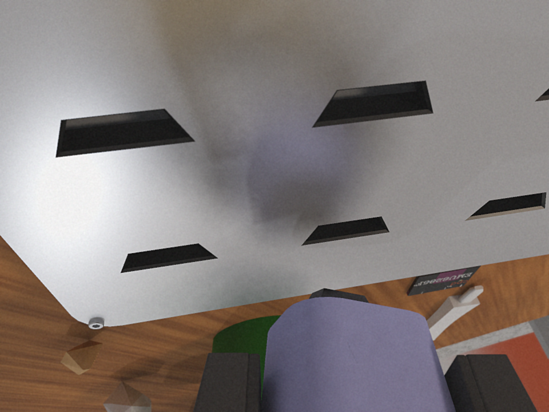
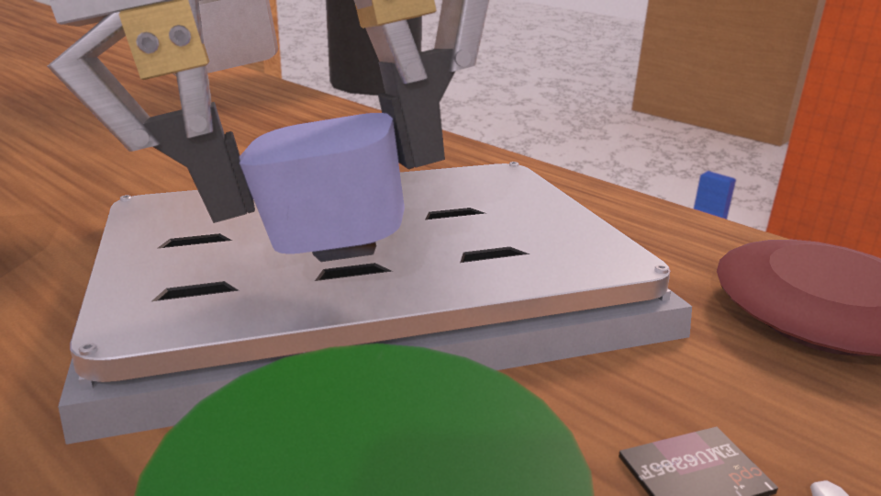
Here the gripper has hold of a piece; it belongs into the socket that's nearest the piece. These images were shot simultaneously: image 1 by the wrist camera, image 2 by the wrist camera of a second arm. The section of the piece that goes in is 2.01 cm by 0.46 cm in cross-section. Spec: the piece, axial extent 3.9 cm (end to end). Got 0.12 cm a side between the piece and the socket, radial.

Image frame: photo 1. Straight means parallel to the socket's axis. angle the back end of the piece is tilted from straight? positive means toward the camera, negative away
+4°

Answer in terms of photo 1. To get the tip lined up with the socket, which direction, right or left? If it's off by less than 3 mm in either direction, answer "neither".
right

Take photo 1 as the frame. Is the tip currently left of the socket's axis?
yes

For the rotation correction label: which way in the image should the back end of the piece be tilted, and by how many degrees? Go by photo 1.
Right, 10°

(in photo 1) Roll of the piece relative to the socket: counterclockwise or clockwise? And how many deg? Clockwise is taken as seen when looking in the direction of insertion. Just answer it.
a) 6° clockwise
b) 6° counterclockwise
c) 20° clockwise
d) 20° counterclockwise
c

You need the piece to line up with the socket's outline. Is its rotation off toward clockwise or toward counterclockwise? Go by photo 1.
It's off toward clockwise.

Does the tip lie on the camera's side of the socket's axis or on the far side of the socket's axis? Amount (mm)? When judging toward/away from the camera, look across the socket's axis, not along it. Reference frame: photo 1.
far side, 13 mm
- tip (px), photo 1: (341, 294)
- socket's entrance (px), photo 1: (348, 230)
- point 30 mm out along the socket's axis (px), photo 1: (384, 332)
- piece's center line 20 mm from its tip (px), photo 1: (349, 365)
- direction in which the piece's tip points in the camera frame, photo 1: [0.00, -0.77, 0.64]
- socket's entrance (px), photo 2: (351, 271)
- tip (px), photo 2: (348, 255)
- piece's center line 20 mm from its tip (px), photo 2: (332, 196)
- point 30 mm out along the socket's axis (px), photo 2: (347, 185)
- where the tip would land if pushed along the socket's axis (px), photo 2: (349, 290)
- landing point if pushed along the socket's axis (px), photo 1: (330, 259)
